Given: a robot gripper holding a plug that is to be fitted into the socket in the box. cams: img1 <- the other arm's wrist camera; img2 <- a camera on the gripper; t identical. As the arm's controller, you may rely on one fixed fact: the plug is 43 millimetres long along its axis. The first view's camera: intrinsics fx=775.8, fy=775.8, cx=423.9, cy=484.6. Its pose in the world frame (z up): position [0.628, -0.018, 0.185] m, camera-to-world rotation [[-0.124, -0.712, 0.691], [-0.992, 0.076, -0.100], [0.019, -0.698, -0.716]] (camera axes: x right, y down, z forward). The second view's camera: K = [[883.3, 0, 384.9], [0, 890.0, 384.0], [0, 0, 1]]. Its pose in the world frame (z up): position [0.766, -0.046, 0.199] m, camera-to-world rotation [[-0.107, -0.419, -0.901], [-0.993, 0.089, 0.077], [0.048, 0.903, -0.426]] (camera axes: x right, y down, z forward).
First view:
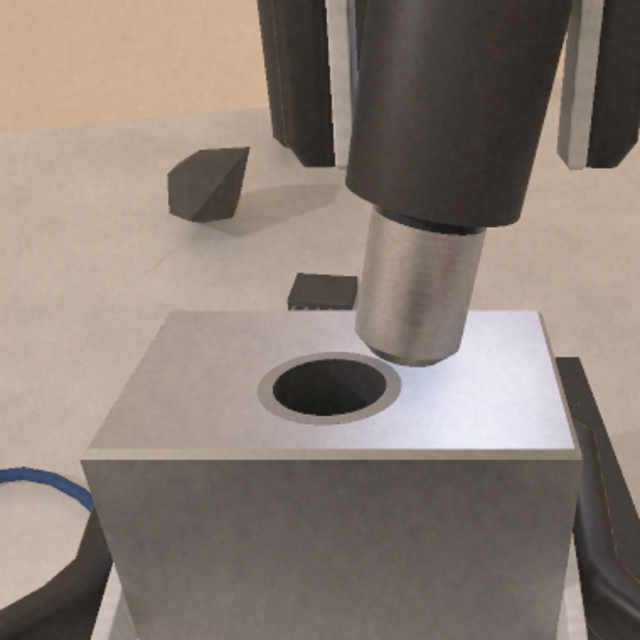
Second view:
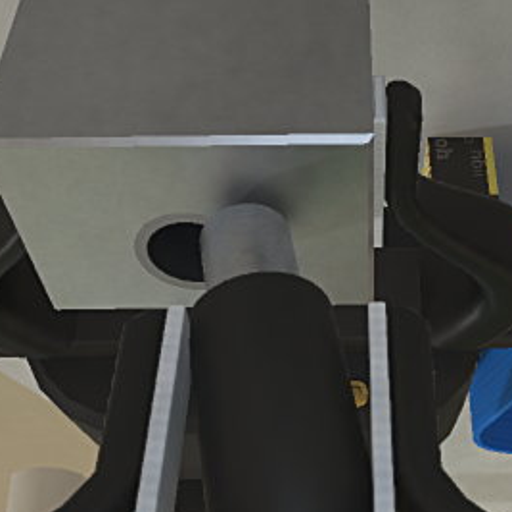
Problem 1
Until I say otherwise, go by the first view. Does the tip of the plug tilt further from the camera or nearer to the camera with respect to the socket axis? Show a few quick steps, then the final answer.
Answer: If it were straight, the plug would be seen about 63° from end-on
It's seen about 66° from end-on
Its tail end leans 66 - 63 = 3° further from the camera, so its tip points nearer to the camera
Answer: nearer
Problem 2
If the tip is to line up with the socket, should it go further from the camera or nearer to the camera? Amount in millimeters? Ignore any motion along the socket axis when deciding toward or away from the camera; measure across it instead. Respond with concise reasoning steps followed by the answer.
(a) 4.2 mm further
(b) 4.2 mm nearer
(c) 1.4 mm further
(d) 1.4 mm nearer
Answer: The first view: tip at [405, 350], socket at [329, 386]
The second view: tip at [244, 229], socket at [191, 253]
Let g be the gap along the axis, d the offset away from the first view's camera, and s the offset to the right in the first view
s ≈ 7.0 mm
In the first view it looks 2.8 mm out along the axis: 0.87 g + 0.5 d - 0.03 s = 2.8
In the second view it looks -3.3 mm out along the axis: 0.75 g - 0.63 d - 0.21 s = -3.3
Solving: g = 1.1 mm, d = 4.2 mm
Answer: b
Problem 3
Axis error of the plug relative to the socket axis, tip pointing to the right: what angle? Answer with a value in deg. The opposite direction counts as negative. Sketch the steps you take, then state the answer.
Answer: Tip at [405, 350]
20 mm back along its center line: [447, 120]
If it were straight, that would be at [401, 118]
The difference has a component of 47.6 px to the right
At about 12.69 px/mm, that's 47.6 / 12.69 = 3.8 mm
Its tail end leans asin(3.8 / 20) = 11° that way, so its tip points to the left
Answer: -11
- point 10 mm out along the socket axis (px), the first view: [320, 279]
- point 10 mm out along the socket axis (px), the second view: [183, 322]
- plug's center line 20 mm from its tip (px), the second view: [269, 370]
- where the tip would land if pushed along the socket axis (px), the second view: [244, 222]
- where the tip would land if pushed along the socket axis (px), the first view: [405, 360]
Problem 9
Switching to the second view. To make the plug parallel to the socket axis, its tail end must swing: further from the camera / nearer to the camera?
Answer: further
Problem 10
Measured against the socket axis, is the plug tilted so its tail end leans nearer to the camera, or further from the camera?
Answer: nearer
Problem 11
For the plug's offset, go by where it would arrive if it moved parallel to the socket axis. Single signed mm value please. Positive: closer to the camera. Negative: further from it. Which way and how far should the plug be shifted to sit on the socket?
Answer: -6.1
